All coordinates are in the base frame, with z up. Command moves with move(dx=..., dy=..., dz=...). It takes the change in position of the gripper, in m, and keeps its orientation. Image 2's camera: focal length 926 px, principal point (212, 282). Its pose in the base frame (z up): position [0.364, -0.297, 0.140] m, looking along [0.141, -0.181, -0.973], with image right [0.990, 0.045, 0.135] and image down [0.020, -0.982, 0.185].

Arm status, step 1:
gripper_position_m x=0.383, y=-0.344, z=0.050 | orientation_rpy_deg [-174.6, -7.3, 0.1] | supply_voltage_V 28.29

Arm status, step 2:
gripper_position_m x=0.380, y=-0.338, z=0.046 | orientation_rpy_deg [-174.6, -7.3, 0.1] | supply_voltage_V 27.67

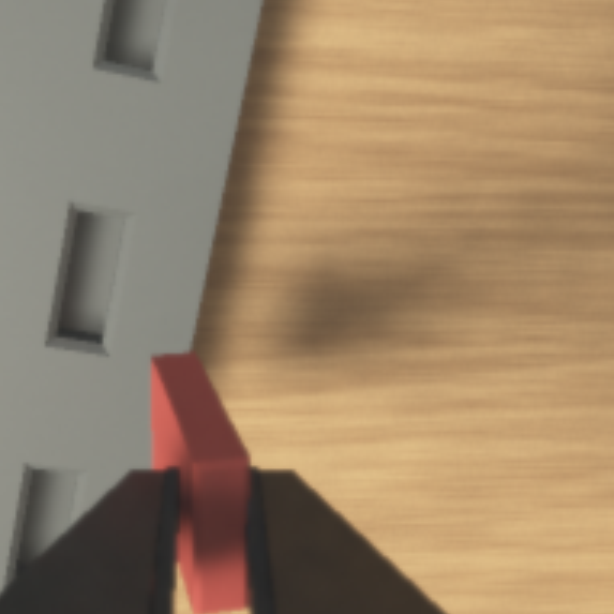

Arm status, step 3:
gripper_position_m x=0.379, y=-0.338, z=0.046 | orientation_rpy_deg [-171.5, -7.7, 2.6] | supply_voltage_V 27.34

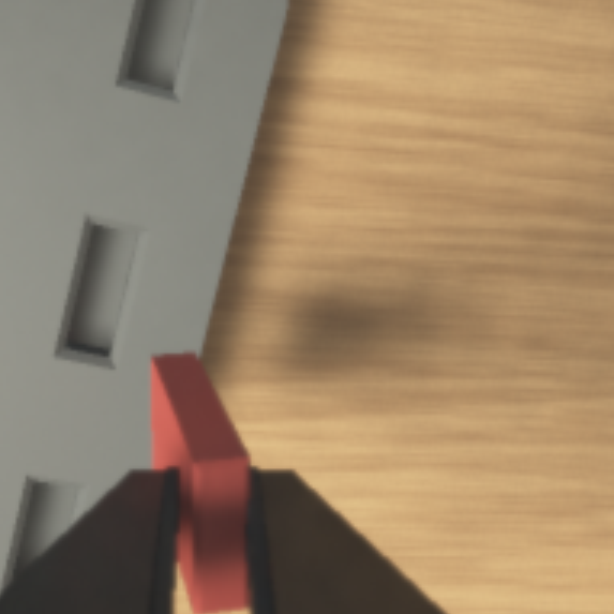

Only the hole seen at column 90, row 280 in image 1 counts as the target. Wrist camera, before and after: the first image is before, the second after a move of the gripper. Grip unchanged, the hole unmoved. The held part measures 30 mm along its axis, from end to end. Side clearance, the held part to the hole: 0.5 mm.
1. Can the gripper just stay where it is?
move(dx=0.000, dy=0.000, dz=0.000)
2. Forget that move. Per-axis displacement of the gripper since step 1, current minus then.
x=-0.004, y=0.006, z=-0.004
